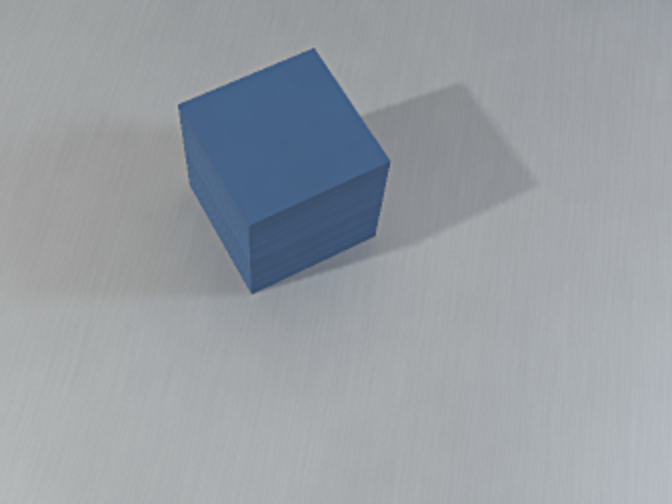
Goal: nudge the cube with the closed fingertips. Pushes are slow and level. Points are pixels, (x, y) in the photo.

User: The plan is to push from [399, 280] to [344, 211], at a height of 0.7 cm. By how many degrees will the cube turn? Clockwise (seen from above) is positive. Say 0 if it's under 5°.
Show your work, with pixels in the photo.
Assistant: In the photo, it goes mostly up.
The center of mass is at [282, 174]. Projected to the push's height, it's at [281, 198].
The push's line passes right of the center of mass.
Pushing up, right of the center of mass, turns it counterclockwise.
Answer: -22
